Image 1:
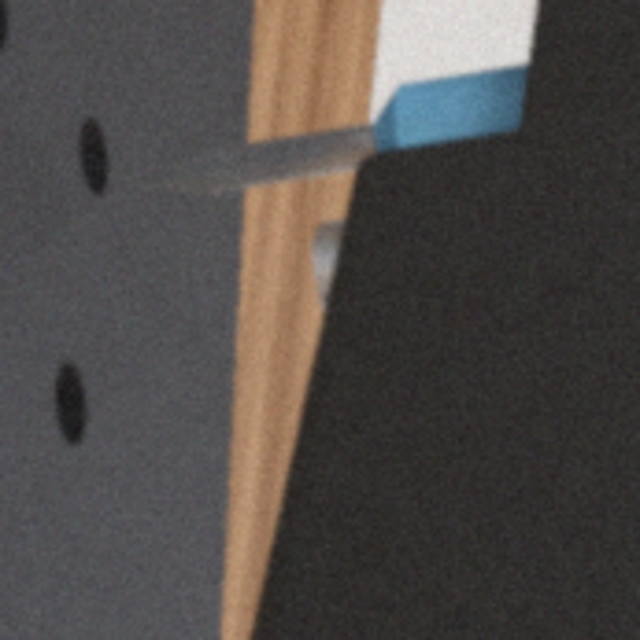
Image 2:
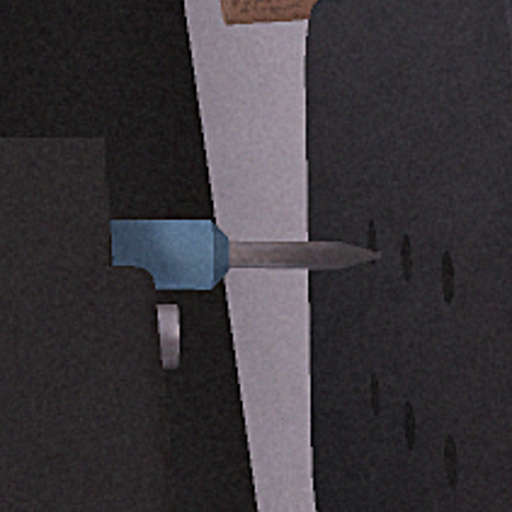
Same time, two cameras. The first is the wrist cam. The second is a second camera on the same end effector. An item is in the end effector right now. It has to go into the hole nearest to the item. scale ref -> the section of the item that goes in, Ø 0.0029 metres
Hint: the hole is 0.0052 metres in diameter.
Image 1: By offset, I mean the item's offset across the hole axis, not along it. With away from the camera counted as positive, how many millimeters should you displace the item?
1 mm
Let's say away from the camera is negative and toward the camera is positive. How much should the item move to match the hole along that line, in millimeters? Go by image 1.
-1 mm
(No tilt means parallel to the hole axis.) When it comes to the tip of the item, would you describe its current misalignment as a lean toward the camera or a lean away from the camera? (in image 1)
Toward
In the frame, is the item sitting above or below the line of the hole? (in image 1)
Below
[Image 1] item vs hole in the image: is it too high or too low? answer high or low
low
